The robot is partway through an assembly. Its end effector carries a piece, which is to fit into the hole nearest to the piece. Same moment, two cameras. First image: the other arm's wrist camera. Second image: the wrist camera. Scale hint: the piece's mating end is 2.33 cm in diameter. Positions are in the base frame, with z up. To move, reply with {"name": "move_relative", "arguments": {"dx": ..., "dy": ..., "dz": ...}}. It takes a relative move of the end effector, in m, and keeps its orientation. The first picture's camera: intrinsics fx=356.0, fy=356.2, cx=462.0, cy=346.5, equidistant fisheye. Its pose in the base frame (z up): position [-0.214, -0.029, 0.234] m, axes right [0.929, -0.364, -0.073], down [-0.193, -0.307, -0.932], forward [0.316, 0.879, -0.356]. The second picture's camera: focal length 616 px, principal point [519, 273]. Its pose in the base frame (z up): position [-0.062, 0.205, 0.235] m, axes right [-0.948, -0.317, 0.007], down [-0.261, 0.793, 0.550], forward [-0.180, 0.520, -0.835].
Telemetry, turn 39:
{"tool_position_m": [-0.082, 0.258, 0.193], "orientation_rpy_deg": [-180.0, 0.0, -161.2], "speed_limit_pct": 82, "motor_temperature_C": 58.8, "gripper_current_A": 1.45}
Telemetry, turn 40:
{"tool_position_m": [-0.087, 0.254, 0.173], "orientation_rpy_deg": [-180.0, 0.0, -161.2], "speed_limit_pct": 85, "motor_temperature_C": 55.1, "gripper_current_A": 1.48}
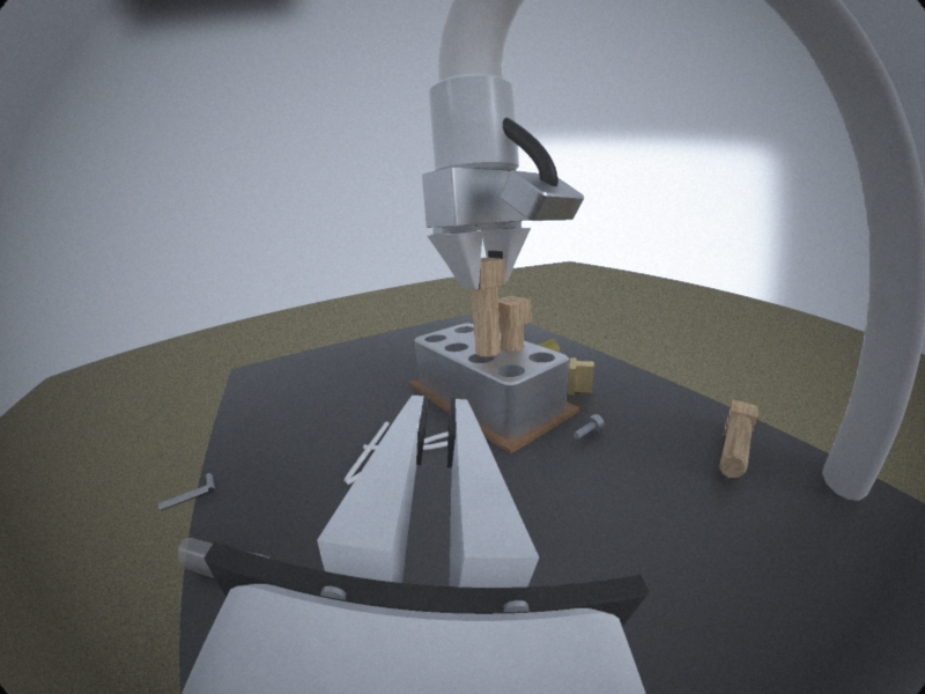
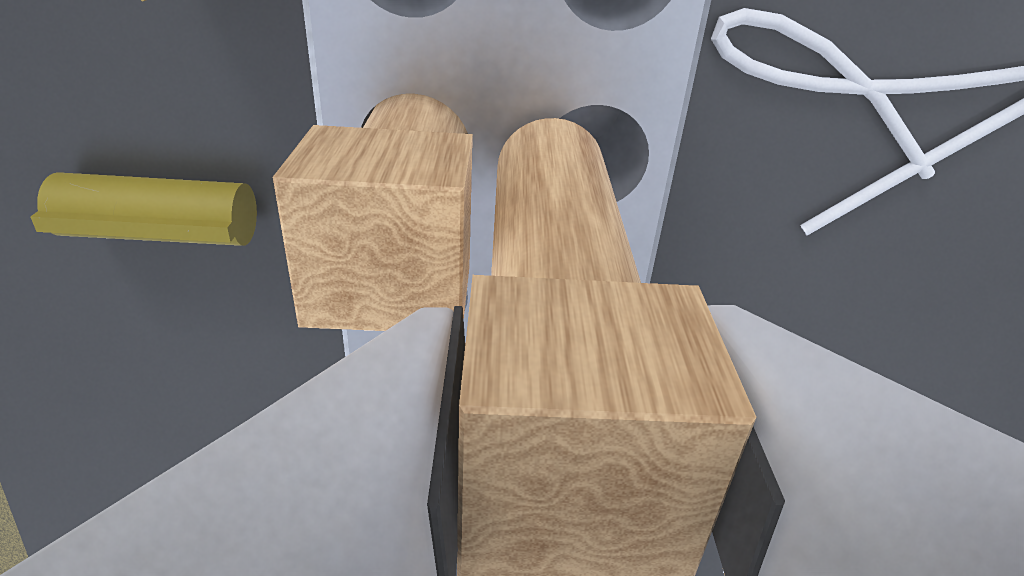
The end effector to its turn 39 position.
{"name": "move_relative", "arguments": {"dx": 0.005, "dy": 0.004, "dz": 0.020}}
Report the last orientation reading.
[-180.0, 0.0, -161.2]
